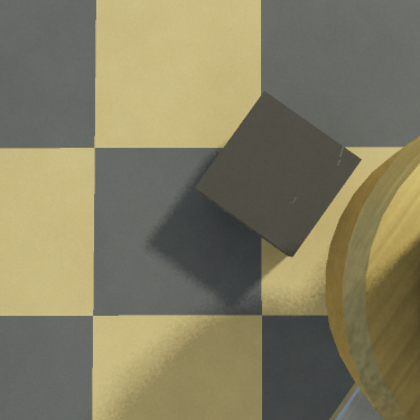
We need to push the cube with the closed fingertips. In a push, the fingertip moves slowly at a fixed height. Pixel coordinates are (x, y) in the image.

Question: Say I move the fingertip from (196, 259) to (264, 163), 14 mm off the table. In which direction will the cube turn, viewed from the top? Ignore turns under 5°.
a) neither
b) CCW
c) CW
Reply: c
